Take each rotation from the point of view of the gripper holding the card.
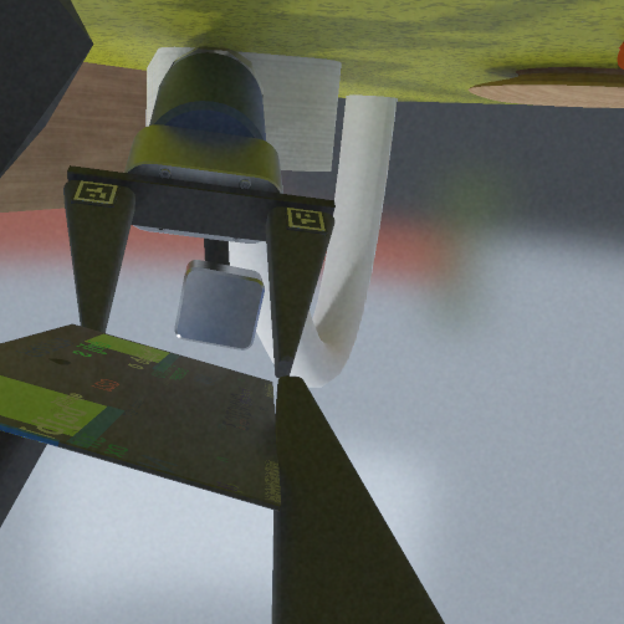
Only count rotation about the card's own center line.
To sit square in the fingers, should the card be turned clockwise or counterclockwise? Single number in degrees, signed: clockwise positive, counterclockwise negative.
-12
